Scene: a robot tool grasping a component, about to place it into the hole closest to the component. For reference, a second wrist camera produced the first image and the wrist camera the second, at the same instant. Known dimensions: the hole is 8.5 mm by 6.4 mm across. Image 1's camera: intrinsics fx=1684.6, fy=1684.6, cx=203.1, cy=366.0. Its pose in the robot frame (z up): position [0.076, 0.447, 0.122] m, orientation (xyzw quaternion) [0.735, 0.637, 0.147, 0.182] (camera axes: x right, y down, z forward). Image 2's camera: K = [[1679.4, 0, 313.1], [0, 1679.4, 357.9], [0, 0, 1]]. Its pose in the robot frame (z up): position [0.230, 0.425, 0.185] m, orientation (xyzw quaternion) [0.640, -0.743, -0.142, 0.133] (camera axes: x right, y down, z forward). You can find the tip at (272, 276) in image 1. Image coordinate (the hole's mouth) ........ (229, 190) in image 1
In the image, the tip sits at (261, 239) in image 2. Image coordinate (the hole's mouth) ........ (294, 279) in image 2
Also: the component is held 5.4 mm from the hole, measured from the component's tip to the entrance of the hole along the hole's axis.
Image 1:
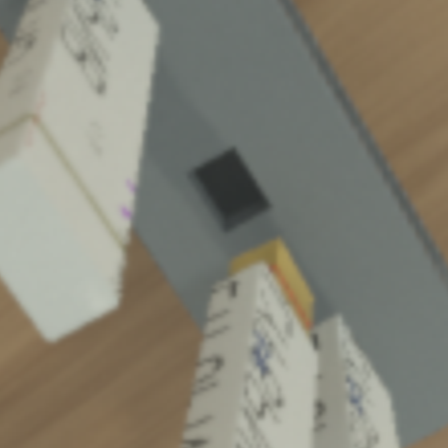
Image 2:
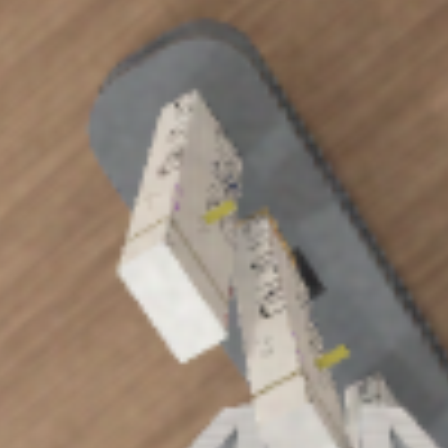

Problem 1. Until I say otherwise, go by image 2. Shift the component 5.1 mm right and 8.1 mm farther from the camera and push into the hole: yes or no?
No. Tilt the component's rear end 4° left, pivoting on its tip. Twist it 3° counterclockwise, as seen from its rear end. Then make that move, and slide it straight in.
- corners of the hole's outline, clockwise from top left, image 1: (185, 173), (234, 146), (272, 207), (224, 234)
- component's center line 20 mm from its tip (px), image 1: (260, 361)
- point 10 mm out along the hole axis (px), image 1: (228, 224)
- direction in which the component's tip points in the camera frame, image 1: [0.09, -0.48, 0.87]
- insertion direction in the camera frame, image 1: [0.02, -0.45, 0.89]
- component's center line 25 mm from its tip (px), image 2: (273, 292)
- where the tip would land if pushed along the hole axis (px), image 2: (261, 228)
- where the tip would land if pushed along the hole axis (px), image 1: (271, 257)
